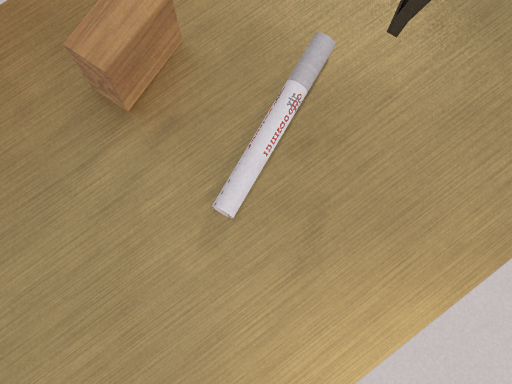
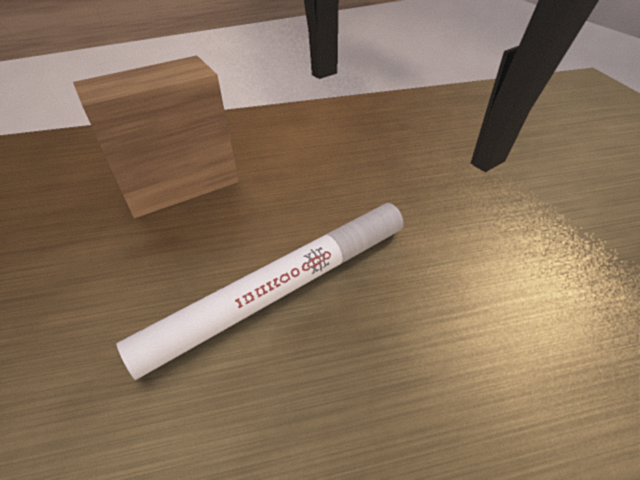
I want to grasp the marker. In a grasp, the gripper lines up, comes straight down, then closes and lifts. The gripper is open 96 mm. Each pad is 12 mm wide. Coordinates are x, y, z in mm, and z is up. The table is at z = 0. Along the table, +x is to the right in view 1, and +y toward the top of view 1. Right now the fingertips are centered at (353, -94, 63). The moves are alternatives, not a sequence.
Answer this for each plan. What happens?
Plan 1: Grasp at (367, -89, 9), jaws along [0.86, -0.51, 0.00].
The fingers miss it, and close on air.
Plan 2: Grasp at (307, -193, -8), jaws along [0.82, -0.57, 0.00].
A finger hits the table on the way in.
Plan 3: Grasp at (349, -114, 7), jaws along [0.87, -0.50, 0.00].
It's held firmly, and lifts cleanly.
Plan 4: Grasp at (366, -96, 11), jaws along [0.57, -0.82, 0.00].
A finger catches its edge, and pushes it aside.
